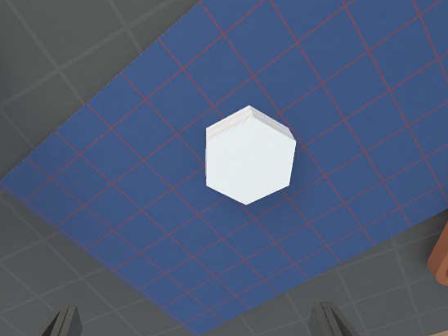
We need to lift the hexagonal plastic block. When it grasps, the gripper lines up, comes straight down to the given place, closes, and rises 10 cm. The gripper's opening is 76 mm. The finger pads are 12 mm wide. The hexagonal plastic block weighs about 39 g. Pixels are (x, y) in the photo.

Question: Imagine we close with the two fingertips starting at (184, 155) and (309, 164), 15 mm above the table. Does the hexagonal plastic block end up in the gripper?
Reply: Yes
